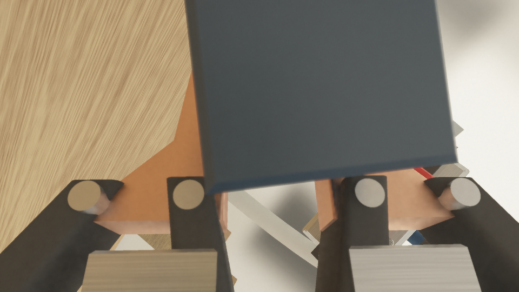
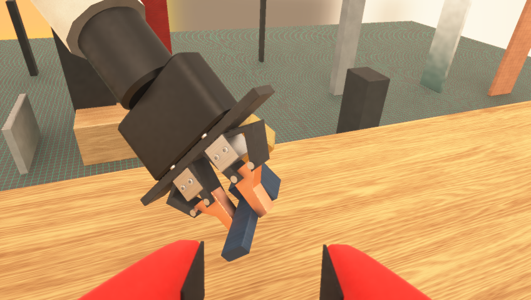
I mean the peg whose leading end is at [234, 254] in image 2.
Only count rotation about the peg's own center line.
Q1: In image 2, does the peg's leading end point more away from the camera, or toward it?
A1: toward

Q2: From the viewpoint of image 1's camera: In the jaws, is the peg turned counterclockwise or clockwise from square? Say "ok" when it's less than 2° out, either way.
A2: counterclockwise

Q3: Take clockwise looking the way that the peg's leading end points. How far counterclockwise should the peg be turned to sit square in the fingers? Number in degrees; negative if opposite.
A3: -6.5

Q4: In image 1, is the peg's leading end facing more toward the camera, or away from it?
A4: away
